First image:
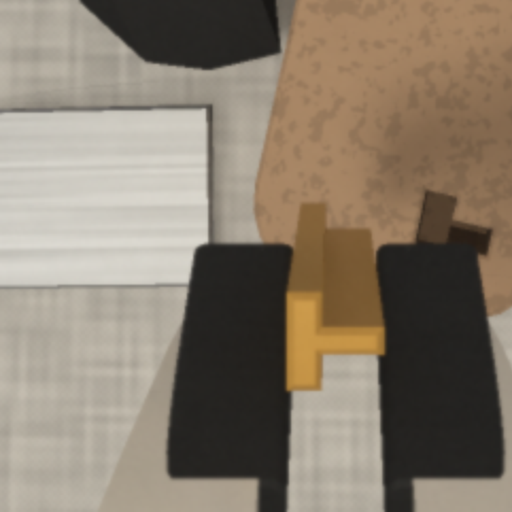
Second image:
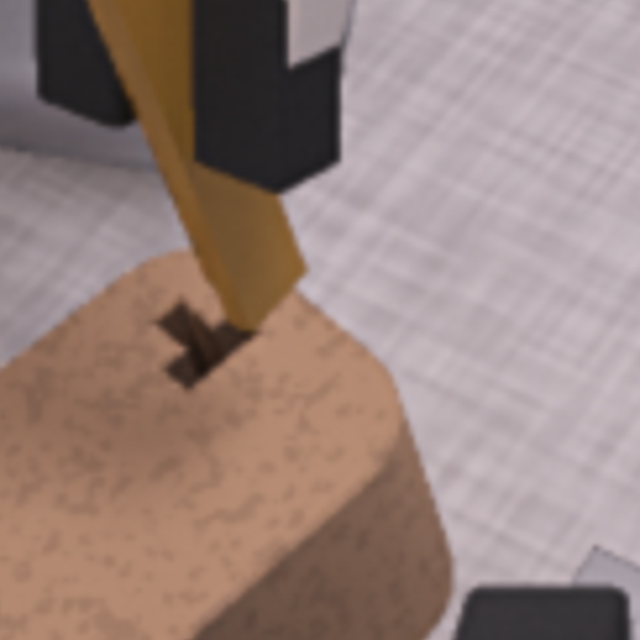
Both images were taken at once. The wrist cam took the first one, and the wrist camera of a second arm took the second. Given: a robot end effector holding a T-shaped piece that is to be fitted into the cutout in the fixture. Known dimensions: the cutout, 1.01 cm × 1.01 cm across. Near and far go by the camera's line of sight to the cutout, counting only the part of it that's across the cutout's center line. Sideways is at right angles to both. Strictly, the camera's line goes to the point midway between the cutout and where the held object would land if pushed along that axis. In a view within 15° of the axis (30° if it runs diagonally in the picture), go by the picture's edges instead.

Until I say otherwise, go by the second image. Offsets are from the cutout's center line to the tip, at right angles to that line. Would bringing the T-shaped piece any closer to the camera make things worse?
Yes

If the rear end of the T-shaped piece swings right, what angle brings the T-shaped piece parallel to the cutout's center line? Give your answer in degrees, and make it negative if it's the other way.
0

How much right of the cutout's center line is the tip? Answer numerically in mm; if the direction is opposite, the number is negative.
6.7

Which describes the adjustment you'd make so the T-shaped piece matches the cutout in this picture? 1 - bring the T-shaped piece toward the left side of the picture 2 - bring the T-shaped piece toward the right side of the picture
1

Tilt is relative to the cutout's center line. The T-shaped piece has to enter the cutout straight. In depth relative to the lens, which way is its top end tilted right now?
Away from the lens

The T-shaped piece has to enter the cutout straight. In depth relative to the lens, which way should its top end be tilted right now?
Toward the lens

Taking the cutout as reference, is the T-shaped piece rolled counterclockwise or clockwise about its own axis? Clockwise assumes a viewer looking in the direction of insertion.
Counterclockwise

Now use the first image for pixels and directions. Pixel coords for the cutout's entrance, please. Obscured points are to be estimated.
(454, 234)

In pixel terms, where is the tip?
(335, 237)

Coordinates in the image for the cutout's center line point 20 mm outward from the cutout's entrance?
(451, 253)

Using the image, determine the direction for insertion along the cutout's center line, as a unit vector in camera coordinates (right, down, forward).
[0.09, 0.12, 0.99]

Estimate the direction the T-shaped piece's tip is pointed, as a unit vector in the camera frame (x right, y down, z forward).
[0.00, 0.06, 1.00]

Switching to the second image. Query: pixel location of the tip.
(249, 292)

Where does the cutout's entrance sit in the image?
(194, 333)

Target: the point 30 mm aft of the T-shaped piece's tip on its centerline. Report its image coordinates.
(164, 83)

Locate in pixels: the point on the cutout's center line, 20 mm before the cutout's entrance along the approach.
(148, 224)

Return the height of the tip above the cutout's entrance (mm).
19.6 mm

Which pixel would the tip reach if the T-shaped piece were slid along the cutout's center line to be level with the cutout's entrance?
(290, 398)

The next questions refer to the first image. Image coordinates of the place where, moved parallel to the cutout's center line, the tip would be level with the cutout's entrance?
(348, 220)

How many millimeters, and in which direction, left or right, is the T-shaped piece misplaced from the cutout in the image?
14.6 mm, left

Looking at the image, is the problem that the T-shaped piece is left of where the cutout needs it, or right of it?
It's left of it.
